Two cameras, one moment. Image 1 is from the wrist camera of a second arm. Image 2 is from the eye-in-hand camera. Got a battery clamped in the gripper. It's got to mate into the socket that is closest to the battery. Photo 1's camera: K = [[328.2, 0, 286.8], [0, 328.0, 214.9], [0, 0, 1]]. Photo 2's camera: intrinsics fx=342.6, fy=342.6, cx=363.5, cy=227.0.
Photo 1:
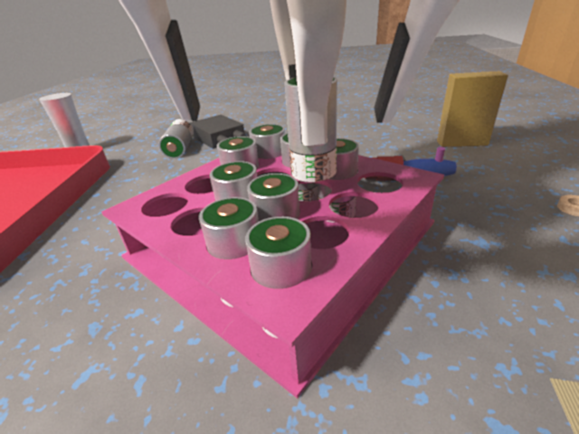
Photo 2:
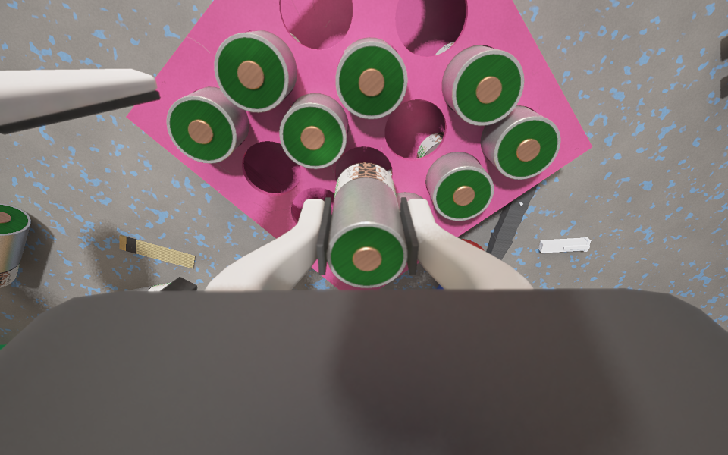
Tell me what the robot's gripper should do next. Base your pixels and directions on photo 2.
Move the battery 2.9 mm closer to the camera. Then slide it straight in.
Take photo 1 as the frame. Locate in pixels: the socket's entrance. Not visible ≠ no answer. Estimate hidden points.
(309, 189)
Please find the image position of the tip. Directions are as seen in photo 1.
(313, 171)
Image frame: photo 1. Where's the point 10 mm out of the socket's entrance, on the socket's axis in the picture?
(308, 174)
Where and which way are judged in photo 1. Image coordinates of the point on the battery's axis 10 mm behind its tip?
(312, 155)
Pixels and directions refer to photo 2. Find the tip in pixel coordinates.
(365, 190)
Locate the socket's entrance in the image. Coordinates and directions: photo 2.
(363, 174)
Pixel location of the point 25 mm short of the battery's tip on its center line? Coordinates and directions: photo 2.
(365, 218)
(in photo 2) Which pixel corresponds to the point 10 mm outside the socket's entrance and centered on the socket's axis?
(364, 183)
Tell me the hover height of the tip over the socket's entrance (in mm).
11.0
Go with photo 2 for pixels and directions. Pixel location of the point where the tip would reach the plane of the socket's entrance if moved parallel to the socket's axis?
(364, 180)
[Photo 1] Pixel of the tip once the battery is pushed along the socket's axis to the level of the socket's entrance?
(313, 188)
